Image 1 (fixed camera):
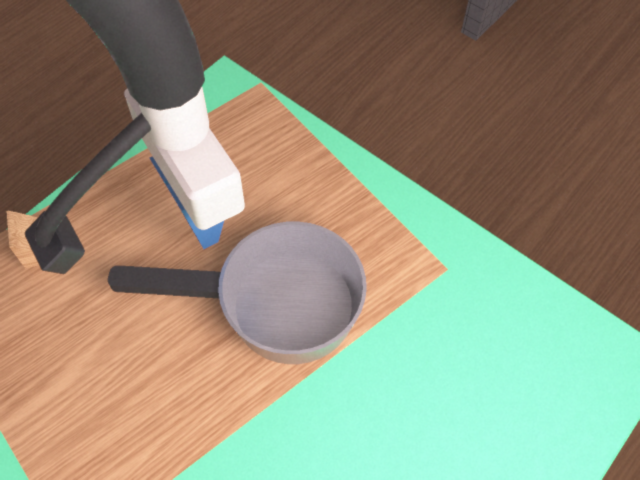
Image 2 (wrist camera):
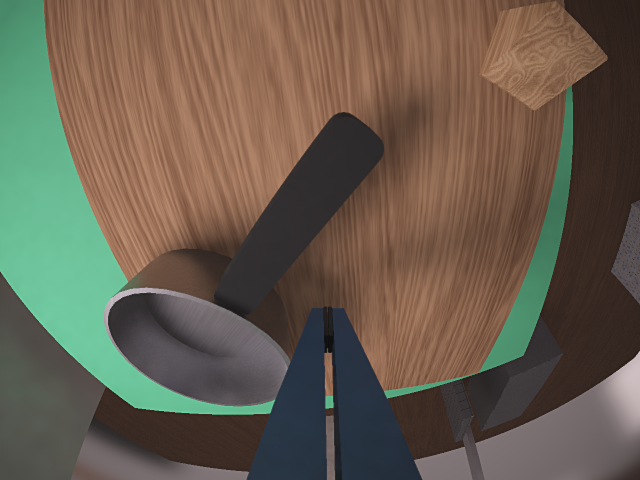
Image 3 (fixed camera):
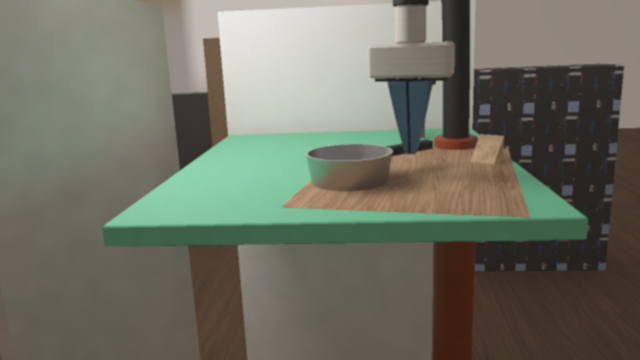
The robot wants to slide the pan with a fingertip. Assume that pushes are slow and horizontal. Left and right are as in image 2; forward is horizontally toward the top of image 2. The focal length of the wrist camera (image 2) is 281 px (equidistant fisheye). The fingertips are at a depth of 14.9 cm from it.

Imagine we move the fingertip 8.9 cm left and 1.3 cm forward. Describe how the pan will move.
It slides, and turns counterclockwise by about 35° (seen from above).

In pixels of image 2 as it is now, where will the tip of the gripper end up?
[169, 293]

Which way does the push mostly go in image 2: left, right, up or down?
left

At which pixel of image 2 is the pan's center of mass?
[207, 324]

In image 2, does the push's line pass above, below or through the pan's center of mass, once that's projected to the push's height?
Above it

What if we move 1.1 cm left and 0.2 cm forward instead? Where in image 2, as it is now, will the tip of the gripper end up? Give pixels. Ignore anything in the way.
[306, 313]

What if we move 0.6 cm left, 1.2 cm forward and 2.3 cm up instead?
[316, 337]

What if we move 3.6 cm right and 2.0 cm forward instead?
[398, 288]
